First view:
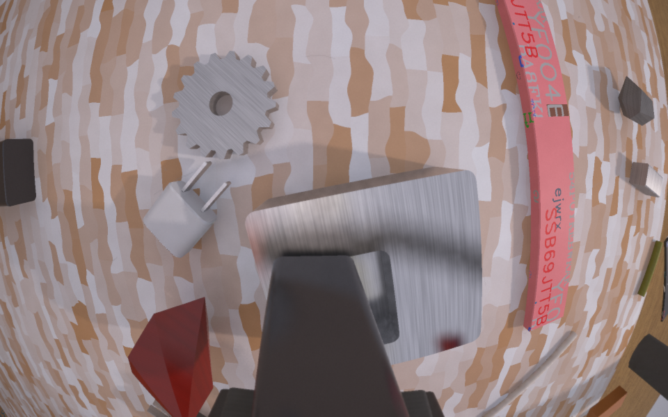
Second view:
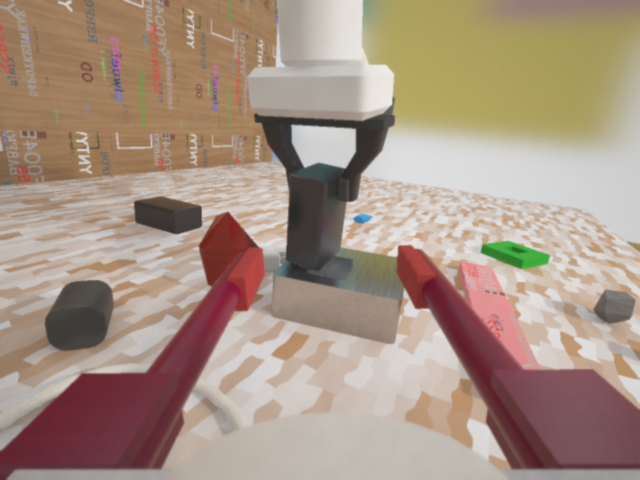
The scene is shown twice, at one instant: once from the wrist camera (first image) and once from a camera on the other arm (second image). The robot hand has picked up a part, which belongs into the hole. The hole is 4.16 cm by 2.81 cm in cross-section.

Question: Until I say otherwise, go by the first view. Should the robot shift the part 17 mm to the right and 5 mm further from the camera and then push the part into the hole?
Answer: Not yet. Swing the part's tail end 3° to the left and 8° nearer to the camera, pivoting on its tip. Roll it 12° anticlockwise, as seen from its tail end. Then make that move, and slide it straight in.
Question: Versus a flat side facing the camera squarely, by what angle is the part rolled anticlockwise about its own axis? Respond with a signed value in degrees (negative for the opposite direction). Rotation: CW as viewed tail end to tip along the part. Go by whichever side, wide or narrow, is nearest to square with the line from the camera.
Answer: -3
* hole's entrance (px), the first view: (359, 306)
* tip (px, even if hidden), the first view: (313, 305)
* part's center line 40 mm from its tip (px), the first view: (321, 393)
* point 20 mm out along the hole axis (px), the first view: (366, 335)
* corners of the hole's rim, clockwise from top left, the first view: (311, 264), (388, 248), (400, 340), (333, 354)
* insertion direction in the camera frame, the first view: [-0.03, -0.18, 0.98]
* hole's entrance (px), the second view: (332, 266)
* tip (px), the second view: (314, 255)
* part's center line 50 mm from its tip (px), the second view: (319, 191)
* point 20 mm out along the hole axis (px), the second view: (335, 240)
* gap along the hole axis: 3 mm
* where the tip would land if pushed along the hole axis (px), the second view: (313, 259)
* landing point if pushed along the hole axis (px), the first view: (313, 300)
